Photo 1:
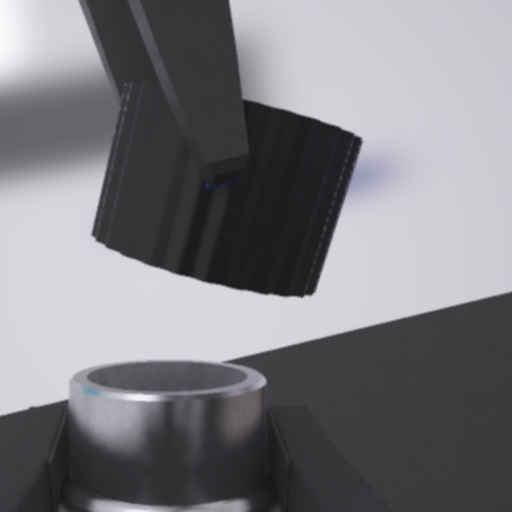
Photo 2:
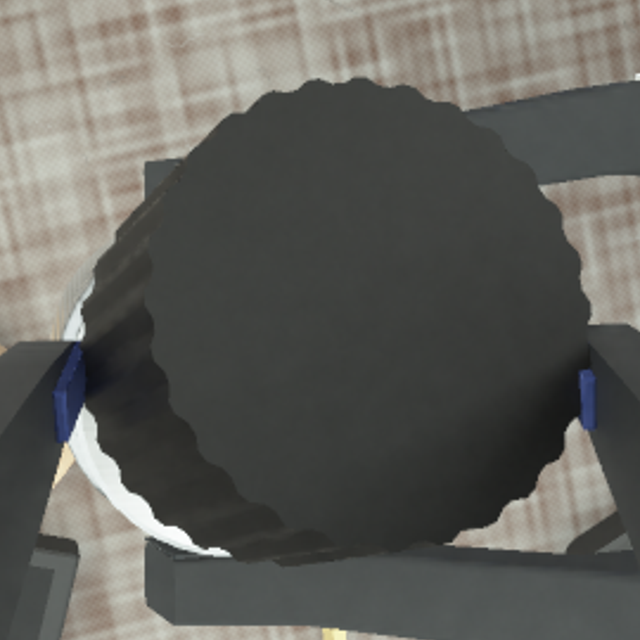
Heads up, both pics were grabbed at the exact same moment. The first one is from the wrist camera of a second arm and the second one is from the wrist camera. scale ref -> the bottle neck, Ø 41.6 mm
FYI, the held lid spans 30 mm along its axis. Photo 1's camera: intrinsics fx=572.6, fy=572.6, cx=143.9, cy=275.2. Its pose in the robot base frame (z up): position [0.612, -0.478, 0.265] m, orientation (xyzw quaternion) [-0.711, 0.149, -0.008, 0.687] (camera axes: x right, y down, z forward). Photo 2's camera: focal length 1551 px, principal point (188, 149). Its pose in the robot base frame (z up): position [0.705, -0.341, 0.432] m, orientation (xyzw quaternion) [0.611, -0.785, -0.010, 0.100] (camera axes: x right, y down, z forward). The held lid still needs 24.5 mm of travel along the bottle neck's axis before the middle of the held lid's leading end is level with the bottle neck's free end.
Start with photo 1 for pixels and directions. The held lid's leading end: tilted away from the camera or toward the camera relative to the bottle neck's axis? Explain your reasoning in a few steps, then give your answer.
If it were straight, the held lid would be seen about 91° from end-on
It's seen about 81° from end-on
Its rear end leans 91 - 81 = 10° toward the camera, so its leading end points away from the camera
Final answer: away
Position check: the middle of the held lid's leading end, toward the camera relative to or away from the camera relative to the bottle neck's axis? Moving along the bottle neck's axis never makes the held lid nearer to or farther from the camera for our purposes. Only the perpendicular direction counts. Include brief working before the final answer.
Leading end at (202, 259), bottle neck at (166, 374)
Gap along the axis ≈ 24.5 mm
Pushed straight on, it lands at (203, 376)
Its miss has a component of 1.6 px toward the camera
Scale that way ≈ 0.89 px/mm
Offset = 1.6 / 0.89 = 1.8 mm
Final answer: toward
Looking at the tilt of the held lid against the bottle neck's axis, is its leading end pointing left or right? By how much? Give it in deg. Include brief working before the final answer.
Leading end at (202, 259)
10 mm back along its center line: (214, 212)
If it were straight, that would be at (201, 211)
The difference has a component of 12.7 px right
At about 4.86 px/mm, that's 12.7 / 4.86 = 2.6 mm
Its rear end leans asin(2.6 / 10) = 15° that way, so its leading end points left
Final answer: left, 15 degrees
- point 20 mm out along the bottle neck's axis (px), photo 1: (165, 280)
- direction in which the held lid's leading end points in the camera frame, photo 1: [-0.24, 0.95, 0.21]
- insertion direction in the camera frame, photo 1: [0.01, 1.00, 0.01]
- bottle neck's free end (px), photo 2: (232, 397)
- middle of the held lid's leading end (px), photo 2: (276, 356)
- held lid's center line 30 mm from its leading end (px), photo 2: (376, 303)
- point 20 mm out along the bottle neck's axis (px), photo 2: (253, 417)
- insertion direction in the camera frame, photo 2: [-0.10, 0.04, 0.99]
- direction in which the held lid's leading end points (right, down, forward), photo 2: [-0.28, 0.29, 0.91]
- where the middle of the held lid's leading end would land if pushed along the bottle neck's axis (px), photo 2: (247, 339)
